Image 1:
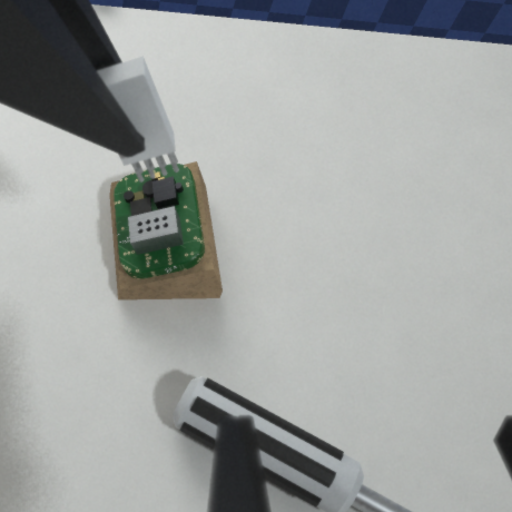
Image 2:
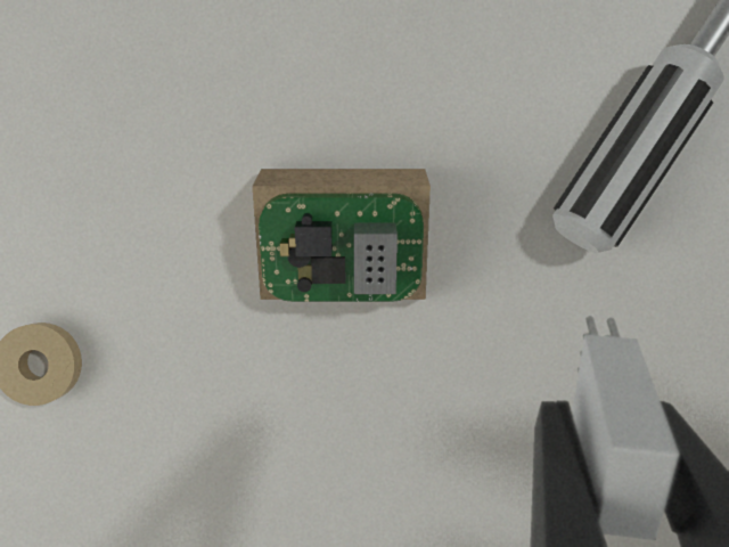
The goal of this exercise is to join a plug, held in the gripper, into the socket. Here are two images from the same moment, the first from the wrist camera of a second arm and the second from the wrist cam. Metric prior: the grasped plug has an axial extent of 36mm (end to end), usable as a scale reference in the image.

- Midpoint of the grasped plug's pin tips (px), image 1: (158, 171)
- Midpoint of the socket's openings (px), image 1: (152, 224)
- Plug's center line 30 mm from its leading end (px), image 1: (123, 92)
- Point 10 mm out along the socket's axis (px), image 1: (145, 211)
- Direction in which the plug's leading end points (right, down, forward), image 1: [0.36, 0.60, 0.72]
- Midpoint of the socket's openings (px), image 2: (375, 264)
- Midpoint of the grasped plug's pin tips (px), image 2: (595, 345)
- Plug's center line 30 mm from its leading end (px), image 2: (626, 462)
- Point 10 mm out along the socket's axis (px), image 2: (375, 278)
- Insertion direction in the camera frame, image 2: [0.00, -0.41, 0.91]
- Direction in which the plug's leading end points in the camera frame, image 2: [0.16, -0.44, 0.88]
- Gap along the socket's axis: 0.0814 m
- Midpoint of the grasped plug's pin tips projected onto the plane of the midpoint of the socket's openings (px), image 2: (507, 200)
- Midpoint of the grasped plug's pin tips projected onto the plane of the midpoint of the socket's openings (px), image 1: (214, 296)
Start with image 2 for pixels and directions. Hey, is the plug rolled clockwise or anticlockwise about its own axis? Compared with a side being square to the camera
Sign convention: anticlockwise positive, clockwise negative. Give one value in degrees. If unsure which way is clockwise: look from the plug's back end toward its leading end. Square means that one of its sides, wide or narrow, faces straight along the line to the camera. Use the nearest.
-20
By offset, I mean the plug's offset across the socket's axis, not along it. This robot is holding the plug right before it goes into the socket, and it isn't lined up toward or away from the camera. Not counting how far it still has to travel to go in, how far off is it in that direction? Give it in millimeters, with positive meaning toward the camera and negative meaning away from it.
+8.0 mm
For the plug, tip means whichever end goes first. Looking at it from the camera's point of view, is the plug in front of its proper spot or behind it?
front
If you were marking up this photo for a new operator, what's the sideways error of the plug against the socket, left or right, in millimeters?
Right, 42.0 mm
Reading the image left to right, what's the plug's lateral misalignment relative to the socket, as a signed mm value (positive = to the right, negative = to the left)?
+42.0 mm
